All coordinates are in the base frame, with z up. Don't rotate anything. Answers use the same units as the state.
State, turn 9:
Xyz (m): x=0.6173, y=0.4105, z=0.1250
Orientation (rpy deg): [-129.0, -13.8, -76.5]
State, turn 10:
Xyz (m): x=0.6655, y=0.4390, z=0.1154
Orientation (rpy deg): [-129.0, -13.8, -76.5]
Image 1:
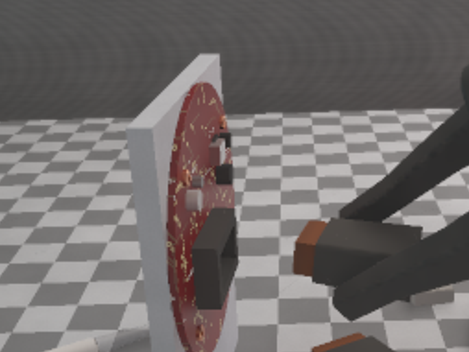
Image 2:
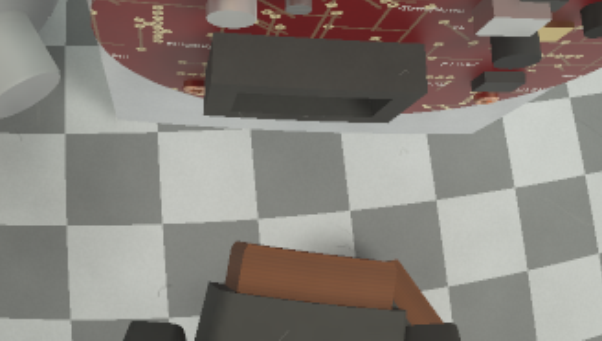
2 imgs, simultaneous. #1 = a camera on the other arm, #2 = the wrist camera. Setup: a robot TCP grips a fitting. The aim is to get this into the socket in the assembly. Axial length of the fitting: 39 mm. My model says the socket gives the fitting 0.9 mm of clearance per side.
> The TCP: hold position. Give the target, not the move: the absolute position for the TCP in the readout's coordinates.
x=0.6655, y=0.4390, z=0.1154
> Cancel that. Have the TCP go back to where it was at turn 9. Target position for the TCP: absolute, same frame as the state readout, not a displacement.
x=0.6173, y=0.4105, z=0.1250
